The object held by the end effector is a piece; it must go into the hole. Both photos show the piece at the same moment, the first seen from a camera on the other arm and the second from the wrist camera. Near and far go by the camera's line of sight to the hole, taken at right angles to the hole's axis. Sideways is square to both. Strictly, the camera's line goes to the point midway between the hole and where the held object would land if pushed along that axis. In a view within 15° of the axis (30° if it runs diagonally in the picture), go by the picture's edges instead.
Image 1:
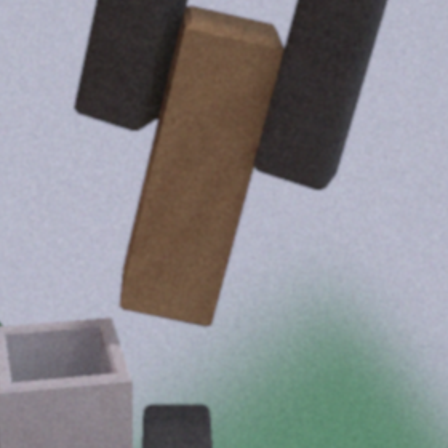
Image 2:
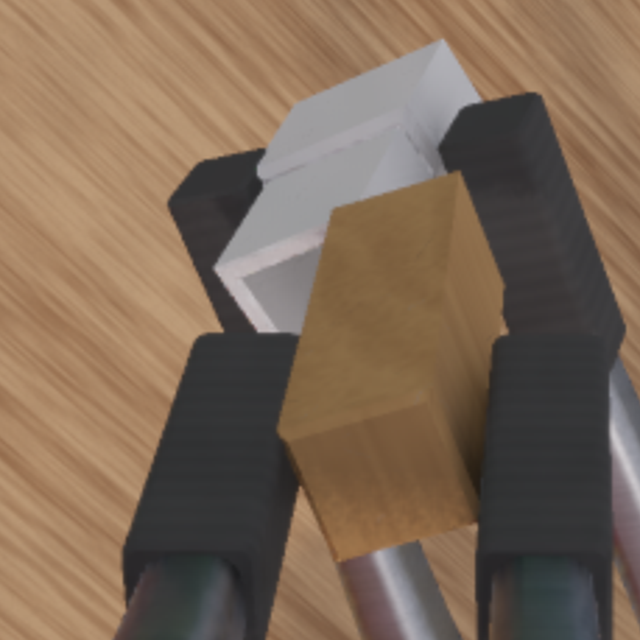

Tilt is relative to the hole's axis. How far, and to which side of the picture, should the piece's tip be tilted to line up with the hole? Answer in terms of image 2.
7.5° to the right

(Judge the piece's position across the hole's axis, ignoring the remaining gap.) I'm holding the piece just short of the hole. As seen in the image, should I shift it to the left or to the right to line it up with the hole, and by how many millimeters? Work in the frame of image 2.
To the left, 4.9 mm

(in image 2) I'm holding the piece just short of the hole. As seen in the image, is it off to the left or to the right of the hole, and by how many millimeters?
To the right, 4.9 mm

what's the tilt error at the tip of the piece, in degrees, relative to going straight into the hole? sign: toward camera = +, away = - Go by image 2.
-10.2°

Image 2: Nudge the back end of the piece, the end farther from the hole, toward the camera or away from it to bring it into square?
Away from it

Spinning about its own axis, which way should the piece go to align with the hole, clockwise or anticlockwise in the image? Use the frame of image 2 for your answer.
It should go anticlockwise.

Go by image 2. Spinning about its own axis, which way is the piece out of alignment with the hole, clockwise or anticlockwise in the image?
It's out clockwise.

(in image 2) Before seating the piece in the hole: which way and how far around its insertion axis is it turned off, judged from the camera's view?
clockwise 11.0°

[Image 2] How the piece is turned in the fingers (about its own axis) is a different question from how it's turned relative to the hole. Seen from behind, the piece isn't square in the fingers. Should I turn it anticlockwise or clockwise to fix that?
clockwise

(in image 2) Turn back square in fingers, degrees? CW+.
+18.4°

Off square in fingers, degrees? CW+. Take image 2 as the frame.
-18.4°

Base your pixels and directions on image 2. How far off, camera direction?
15.0 mm too close to the camera.

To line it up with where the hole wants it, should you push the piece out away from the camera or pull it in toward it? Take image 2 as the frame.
Push out

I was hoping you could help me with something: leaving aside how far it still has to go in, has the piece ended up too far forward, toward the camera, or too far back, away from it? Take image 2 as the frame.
forward
